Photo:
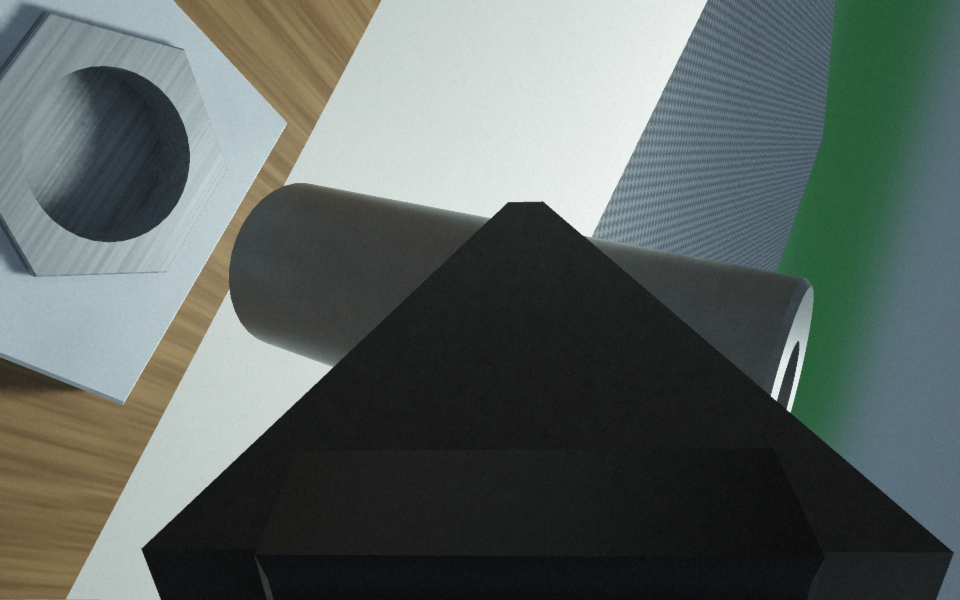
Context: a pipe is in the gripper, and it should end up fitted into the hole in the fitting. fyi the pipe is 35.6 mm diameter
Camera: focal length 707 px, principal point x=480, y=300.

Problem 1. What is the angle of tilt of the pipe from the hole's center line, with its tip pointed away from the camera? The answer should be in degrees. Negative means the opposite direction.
0.0
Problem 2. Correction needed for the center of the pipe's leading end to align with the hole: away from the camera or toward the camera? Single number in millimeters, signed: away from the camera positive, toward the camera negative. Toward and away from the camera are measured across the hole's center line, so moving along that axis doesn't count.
-21
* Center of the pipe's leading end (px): x=296, y=265
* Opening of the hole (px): x=114, y=156
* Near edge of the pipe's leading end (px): x=231, y=253
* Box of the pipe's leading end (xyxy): [228, 183, 352, 345]
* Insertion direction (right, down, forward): [-0.84, -0.22, 0.49]
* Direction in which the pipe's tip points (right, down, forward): [-0.84, -0.22, 0.49]
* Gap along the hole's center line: 39 mm
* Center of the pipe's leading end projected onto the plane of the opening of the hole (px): x=182, y=234
